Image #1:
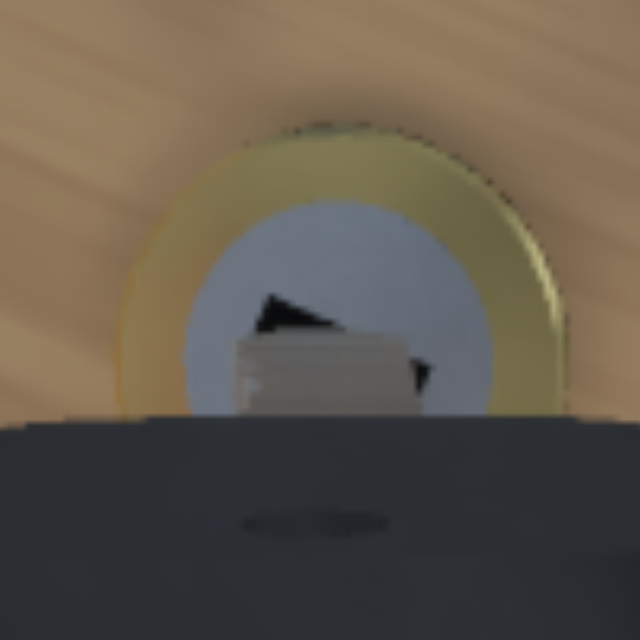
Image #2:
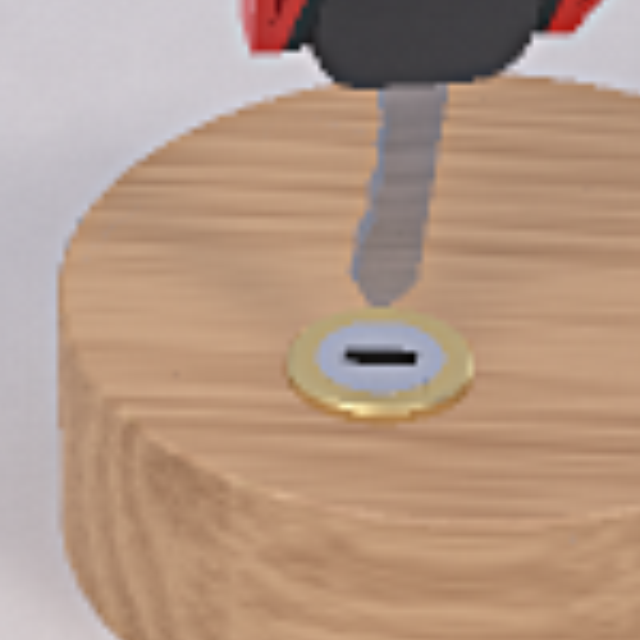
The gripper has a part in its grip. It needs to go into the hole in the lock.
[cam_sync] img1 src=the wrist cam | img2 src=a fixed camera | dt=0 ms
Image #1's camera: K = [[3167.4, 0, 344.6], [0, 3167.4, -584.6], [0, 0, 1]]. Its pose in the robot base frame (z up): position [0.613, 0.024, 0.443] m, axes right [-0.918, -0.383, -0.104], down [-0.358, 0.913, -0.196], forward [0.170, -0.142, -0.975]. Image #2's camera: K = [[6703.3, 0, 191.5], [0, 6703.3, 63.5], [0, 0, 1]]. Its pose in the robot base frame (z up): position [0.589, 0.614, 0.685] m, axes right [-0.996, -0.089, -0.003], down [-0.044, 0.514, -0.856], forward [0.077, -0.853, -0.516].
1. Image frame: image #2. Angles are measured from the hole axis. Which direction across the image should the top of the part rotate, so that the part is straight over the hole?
Left
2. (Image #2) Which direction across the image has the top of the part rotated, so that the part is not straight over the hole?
Right
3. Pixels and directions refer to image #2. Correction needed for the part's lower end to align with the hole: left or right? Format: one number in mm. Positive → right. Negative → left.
+0.4
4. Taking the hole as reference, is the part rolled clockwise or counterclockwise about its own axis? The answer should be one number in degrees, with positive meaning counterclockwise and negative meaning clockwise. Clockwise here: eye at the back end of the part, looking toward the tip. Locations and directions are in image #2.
+23
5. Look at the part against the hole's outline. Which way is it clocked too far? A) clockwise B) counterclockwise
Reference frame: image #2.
B
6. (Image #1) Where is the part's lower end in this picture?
[315, 359]
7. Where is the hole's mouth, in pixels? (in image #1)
[337, 360]
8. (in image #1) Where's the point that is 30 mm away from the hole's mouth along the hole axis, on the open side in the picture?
[240, 447]
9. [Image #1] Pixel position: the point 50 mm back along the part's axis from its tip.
[316, 628]
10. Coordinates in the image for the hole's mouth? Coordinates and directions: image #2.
[380, 357]
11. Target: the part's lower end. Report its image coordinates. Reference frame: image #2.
[377, 300]
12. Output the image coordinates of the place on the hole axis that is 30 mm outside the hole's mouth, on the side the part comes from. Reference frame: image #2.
[384, 107]
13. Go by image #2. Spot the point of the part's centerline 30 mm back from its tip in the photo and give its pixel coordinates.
[416, 50]
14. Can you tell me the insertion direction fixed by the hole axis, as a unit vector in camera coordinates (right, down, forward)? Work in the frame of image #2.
[0.00, 0.86, 0.52]
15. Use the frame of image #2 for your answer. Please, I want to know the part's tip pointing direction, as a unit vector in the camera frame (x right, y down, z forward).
[-0.12, 0.85, 0.51]
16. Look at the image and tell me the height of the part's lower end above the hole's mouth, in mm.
6.5 mm
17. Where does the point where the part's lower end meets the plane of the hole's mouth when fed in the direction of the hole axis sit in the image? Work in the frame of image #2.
[376, 354]
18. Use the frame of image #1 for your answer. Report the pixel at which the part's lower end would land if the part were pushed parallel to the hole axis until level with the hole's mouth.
[332, 344]
